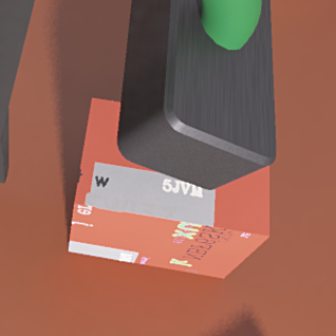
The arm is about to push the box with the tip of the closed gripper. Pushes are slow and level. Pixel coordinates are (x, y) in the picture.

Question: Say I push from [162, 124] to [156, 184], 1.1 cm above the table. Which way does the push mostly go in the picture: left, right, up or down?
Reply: down

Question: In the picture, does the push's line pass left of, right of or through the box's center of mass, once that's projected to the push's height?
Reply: Through it

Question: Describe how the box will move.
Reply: It slides along with almost no turn.
